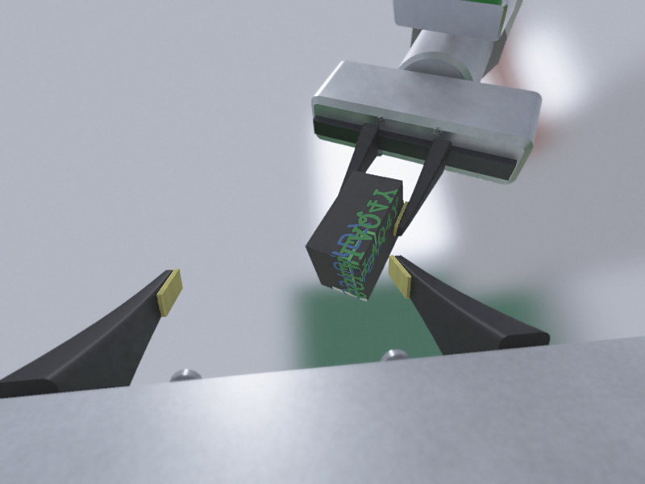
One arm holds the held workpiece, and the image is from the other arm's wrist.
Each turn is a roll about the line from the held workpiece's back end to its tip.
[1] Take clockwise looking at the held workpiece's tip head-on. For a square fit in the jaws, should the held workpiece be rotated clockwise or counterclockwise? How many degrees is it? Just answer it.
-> clockwise, 7.8 degrees
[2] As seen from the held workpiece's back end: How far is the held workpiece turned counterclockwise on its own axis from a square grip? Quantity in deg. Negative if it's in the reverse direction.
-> -7.8
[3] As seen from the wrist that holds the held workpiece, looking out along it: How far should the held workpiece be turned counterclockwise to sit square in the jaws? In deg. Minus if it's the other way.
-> +7.8
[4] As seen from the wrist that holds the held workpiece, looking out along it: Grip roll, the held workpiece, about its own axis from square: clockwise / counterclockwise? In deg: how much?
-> clockwise, 7.8 degrees
